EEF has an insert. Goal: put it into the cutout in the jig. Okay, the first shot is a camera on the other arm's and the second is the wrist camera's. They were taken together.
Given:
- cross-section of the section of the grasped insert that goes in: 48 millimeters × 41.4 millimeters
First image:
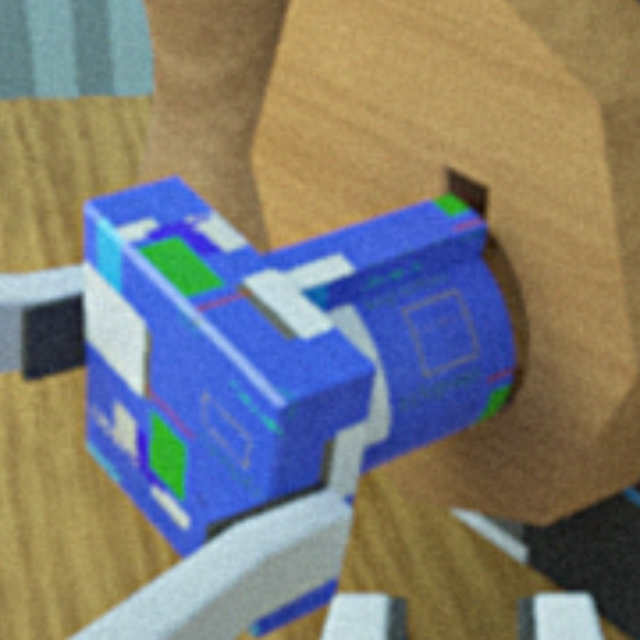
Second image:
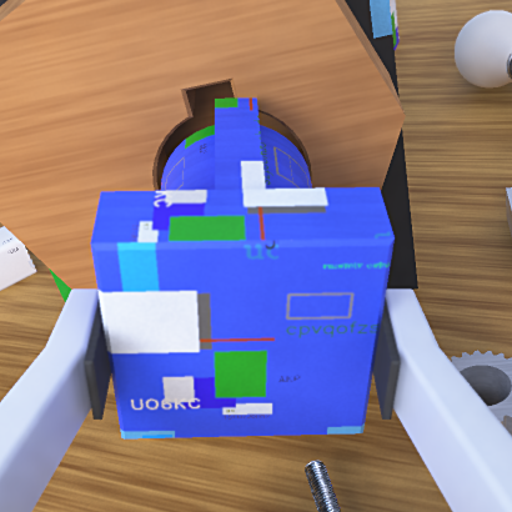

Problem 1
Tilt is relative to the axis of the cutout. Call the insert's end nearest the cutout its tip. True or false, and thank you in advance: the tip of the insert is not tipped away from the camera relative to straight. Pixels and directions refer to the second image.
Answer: True
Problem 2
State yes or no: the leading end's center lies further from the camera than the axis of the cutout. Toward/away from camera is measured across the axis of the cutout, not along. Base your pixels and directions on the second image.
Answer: yes
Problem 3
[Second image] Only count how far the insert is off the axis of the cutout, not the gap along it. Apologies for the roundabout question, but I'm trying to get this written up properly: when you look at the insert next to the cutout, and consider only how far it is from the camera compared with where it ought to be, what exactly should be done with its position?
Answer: Move it closer to the camera
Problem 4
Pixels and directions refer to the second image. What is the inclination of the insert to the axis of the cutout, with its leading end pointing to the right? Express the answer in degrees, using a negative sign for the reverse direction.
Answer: -1
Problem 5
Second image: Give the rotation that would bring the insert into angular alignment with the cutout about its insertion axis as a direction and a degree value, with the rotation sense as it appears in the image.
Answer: anticlockwise 13 deg
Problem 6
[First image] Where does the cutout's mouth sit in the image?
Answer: [454, 313]
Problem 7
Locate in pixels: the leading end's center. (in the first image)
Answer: [442, 324]
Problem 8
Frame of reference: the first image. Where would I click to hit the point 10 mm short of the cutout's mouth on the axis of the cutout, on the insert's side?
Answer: [416, 325]
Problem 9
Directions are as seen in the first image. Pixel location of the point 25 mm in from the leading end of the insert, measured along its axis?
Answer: [344, 362]
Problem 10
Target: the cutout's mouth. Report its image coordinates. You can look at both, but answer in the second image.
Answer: [232, 180]
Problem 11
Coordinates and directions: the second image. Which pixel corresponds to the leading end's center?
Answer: [236, 189]
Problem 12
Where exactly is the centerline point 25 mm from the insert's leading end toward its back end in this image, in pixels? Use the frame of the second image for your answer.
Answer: [238, 243]
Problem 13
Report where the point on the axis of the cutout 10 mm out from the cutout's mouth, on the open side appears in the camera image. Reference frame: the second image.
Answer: [231, 198]
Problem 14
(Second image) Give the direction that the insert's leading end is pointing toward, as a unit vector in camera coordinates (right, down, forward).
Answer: [-0.03, -0.65, 0.76]
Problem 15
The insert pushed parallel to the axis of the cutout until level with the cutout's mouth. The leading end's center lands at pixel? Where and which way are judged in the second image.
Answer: [236, 182]
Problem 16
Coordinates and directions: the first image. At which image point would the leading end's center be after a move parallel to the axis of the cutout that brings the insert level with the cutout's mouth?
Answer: [457, 320]
